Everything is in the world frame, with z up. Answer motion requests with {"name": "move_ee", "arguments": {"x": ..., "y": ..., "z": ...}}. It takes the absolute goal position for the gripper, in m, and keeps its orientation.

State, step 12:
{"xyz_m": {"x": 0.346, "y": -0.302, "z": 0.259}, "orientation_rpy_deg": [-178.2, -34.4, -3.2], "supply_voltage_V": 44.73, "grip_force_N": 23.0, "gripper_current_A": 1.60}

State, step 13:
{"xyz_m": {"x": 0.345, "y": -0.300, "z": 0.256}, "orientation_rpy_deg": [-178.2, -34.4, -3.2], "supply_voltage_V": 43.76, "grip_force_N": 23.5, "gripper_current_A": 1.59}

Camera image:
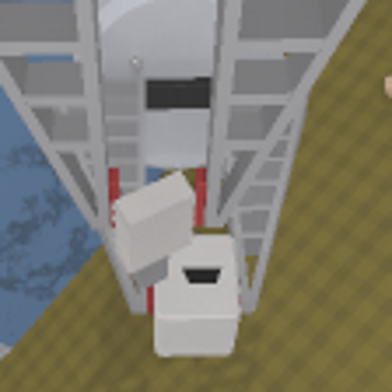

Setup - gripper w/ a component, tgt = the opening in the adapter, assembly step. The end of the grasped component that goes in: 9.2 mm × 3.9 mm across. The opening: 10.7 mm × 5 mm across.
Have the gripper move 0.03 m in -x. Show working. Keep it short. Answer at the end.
Now at {"x": 0.345, "y": -0.300, "z": 0.256}
Move by {"x": -0.030, "y": 0.000, "z": 0.000}
x: 0.345 - 0.030 = 0.315
y: -0.300 + 0.000 = -0.300
z: 0.256 + 0.000 = 0.256
Answer: {"name": "move_ee", "arguments": {"x": 0.315, "y": -0.300, "z": 0.256}}
